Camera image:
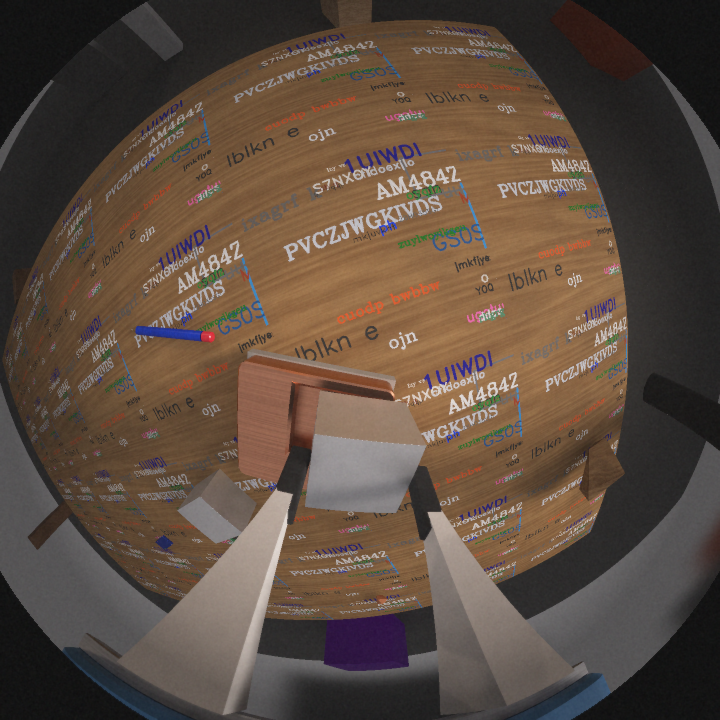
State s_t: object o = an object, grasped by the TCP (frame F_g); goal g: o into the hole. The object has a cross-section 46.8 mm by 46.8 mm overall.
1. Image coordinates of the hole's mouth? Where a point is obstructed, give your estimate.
(329, 430)

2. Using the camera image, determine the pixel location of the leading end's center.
(355, 432)

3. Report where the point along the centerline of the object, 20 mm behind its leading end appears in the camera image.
(358, 455)

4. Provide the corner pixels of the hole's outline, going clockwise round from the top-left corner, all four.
(294, 385), (378, 401), (361, 467), (287, 453)

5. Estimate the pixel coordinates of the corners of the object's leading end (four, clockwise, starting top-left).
(319, 390), (405, 402), (384, 466), (310, 458)

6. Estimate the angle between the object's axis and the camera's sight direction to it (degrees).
36

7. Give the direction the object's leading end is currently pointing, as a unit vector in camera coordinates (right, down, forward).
[-0.08, -0.34, 0.94]

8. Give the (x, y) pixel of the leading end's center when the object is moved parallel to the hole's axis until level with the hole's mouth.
(355, 427)

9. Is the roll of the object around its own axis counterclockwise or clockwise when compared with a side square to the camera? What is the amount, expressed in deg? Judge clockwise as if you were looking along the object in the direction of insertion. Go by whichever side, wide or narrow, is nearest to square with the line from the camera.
16 degrees clockwise

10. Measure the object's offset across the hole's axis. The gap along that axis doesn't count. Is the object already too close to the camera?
Yes

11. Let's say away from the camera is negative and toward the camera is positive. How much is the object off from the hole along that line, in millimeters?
+4 mm

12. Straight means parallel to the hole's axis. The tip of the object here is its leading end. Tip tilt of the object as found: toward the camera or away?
As found, the tip is tilted 4° toward the camera.

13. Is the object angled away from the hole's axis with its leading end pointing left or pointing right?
left

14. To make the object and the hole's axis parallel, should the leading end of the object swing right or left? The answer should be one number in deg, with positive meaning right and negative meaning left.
5
